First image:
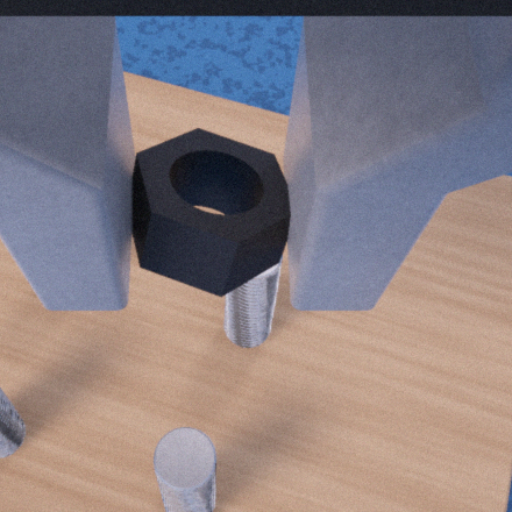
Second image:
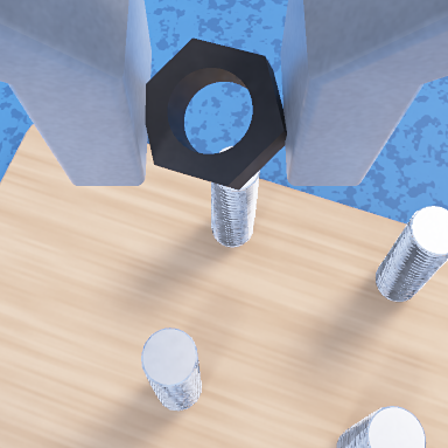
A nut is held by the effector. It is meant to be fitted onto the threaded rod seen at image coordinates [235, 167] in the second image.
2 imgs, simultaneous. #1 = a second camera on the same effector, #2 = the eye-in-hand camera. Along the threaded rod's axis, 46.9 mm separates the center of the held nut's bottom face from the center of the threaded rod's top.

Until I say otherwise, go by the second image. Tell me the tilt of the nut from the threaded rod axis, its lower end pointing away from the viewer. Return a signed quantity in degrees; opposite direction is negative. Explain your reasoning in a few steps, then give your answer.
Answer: Lower end at [222, 120]
10 mm back along its center line: [206, 108]
If it were straight, that would be at [223, 81]
The difference has a component of 24.1 px toward the viewer
At about 7.44 px/mm, that's 24.1 / 7.44 = 3.2 mm
Its upper end leans asin(3.2 / 10) = 19° that way, so its lower end points away from the viewer
=> 19
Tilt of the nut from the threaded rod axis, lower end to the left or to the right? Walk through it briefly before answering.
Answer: Lower end at [222, 120]
10 mm back along its center line: [206, 108]
If it were straight, that would be at [223, 81]
The difference has a component of 15.5 px to the left
At about 8.5 px/mm, that's 15.5 / 8.5 = 1.8 mm
Its upper end leans asin(1.8 / 10) = 10° that way, so its lower end points to the right
=> right
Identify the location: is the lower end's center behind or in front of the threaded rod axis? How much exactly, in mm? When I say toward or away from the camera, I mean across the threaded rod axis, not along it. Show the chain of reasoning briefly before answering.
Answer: The second image: lower end at [222, 120], threaded rod at [235, 167]
The first image: lower end at [201, 237], threaded rod at [184, 457]
Let g be the gap along the axis, d the offset away from the second image's camera, and s the offset to the right in the second image
s ≈ -2.3 mm
In the second image it looks 5.9 mm out along the axis: 0.4 g + 0.92 d + 0.02 s = 5.9
In the first image it looks 23.5 mm out along the axis: 0.22 g - 0.96 d + 0.17 s = 23.5
Solving: g = 47.2 mm, d = -14.1 mm
=> 14.1 mm in front
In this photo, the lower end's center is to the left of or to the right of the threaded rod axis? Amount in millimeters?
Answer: 2.3 mm left
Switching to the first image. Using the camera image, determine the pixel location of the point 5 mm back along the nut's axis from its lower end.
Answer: [210, 205]
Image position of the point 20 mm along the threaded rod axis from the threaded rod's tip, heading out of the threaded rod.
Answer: [180, 423]
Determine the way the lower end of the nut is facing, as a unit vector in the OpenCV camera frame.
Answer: [-0.20, 0.74, 0.65]
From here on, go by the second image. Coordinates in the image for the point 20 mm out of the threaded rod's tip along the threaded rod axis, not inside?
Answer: [238, 120]
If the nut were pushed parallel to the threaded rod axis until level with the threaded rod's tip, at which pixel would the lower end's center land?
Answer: [220, 236]
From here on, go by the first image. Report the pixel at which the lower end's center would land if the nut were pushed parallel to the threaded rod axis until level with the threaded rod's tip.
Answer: [204, 369]
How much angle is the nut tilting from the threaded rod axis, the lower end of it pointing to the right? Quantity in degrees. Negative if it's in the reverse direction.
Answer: -13
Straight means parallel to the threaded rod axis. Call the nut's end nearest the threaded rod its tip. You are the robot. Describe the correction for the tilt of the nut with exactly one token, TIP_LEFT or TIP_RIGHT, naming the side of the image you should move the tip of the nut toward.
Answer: TIP_RIGHT
